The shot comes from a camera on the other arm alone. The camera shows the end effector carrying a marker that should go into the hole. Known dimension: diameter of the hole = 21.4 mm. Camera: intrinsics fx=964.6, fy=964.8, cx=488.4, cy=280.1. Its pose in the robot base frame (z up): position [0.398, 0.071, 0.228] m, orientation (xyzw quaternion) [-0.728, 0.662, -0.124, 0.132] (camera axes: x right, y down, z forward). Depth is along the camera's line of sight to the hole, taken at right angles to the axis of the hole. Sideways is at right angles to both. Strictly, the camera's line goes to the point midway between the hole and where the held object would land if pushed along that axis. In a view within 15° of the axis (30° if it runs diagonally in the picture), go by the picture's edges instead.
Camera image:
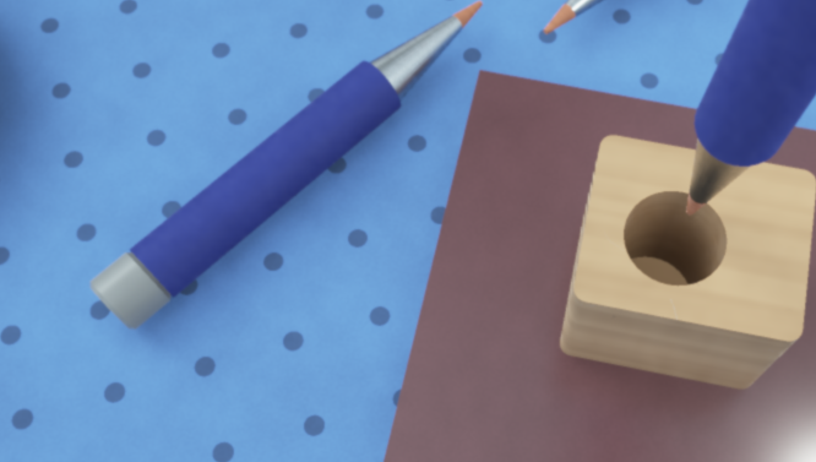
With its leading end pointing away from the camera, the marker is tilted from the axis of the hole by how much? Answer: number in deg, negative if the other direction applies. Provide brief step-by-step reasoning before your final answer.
If it were straight, the marker would be seen about 28° from end-on
It's seen about 27° from end-on
Its back end leans 28 - 27 = 1° towards the camera, so its leading end points away from the camera
Answer: +1

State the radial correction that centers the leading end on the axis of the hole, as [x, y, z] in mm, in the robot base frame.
[-6.1, 2.9, 0.0]

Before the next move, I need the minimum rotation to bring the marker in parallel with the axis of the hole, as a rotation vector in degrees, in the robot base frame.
[-2, 1, 0]

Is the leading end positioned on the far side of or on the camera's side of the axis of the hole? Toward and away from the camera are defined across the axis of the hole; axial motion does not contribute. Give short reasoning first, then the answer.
Leading end at [690, 211], hole at [675, 237]
Gap along the axis ≈ 0.2 mm
Pushed straight in, it lands at [689, 211]
Its miss has a component of 29.3 px away from the camera
Scale that way ≈ 4.34 px/mm
Offset = 29.3 / 4.34 = 6.8 mm
Answer: Far side

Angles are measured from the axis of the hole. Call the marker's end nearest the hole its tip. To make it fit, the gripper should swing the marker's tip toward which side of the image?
Right

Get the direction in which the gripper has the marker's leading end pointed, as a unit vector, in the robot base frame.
[0.03, 0.03, -1.00]

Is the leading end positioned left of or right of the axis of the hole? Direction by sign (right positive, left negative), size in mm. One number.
+0.5

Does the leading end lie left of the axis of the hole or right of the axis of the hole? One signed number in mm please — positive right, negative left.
+0.5

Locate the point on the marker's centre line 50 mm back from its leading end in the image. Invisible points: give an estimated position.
[761, 87]

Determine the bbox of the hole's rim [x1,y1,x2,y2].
[623, 191, 726, 285]

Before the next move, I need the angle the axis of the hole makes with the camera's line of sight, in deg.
26 degrees

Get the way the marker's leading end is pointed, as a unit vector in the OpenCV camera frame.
[-0.03, 0.33, 0.94]
